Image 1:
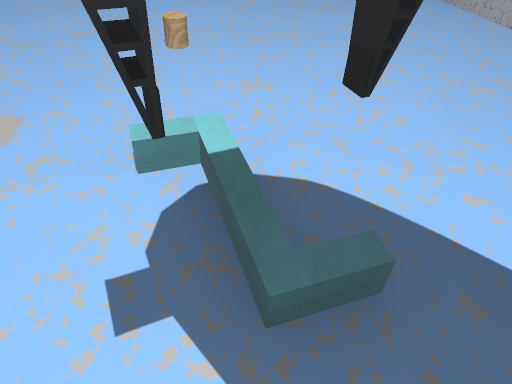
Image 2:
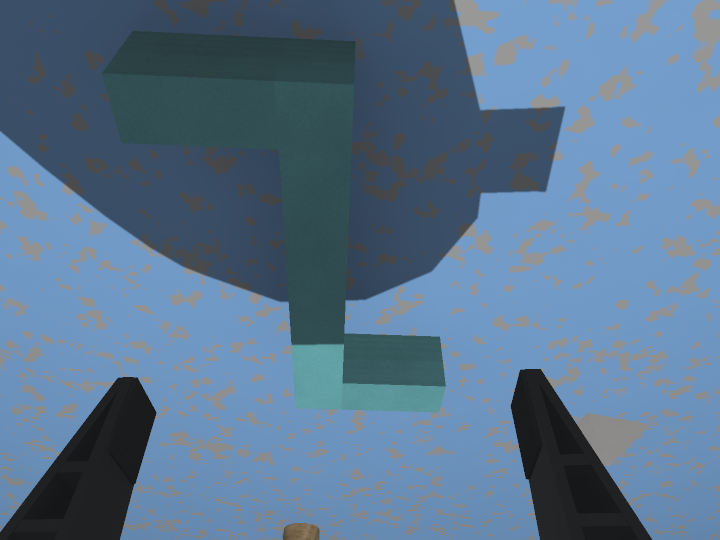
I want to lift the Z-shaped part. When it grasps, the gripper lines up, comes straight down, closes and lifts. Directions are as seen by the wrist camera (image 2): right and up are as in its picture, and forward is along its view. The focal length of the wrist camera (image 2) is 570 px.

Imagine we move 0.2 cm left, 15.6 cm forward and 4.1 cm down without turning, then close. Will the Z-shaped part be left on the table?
Yes.
